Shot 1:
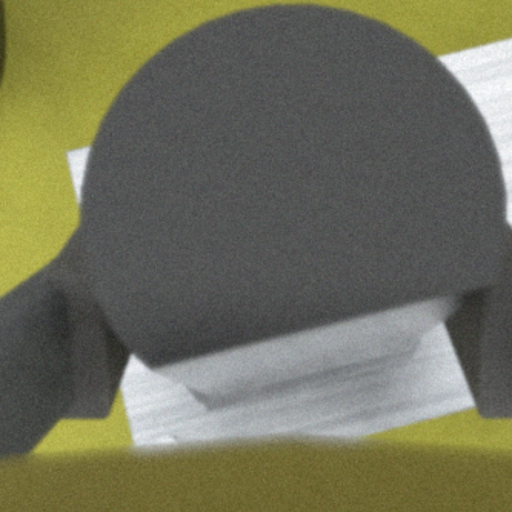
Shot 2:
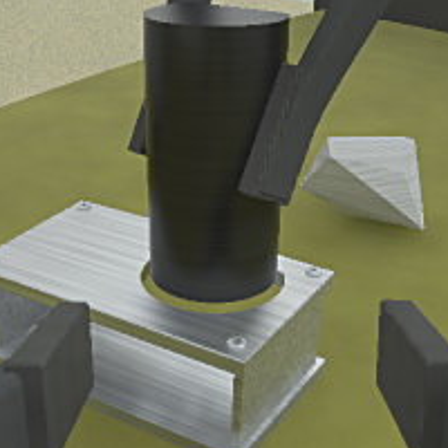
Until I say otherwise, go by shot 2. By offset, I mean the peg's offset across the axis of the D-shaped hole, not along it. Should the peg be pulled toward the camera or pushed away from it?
pulled

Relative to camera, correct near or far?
Near
